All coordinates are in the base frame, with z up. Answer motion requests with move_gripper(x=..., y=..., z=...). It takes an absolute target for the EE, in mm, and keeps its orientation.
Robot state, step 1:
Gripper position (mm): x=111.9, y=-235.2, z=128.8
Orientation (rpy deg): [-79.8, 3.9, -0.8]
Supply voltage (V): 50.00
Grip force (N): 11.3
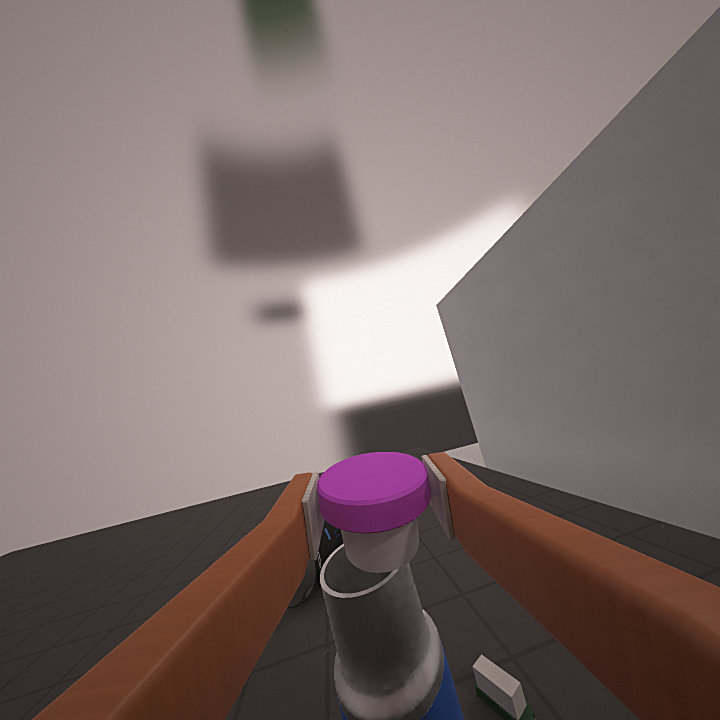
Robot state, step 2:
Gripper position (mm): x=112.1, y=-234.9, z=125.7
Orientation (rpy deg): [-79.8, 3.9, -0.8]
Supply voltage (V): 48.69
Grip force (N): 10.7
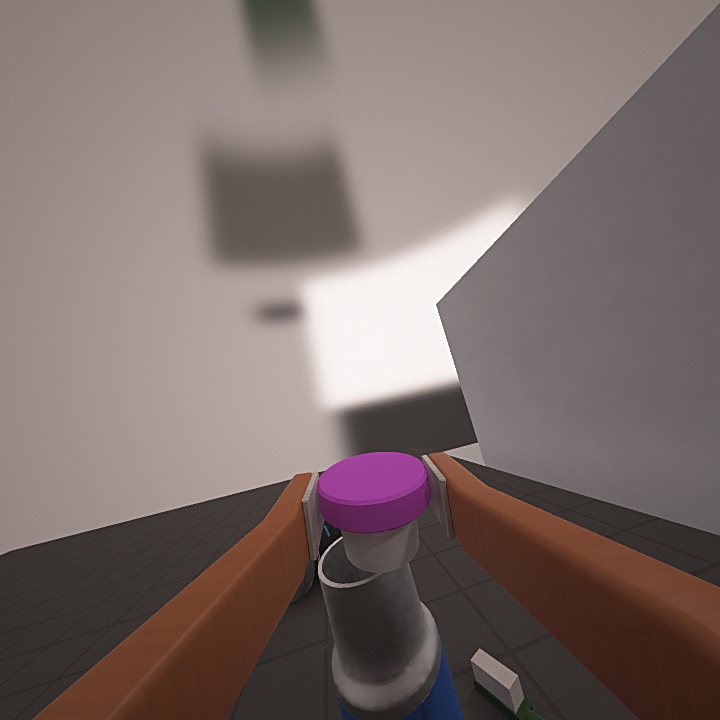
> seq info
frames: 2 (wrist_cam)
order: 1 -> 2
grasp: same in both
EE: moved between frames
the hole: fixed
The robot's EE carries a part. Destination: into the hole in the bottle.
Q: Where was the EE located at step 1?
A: x=111.9, y=-235.2, z=128.8
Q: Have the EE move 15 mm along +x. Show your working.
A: Now at x=112.1, y=-234.9, z=125.7
Move by x=15.0, y=0.0, z=0.0
x: 112.1 + 15.0 = 127.1
y: -234.9 + 0.0 = -234.9
z: 125.7 + 0.0 = 125.7
Answer: move_gripper(x=127.1, y=-234.9, z=125.7)
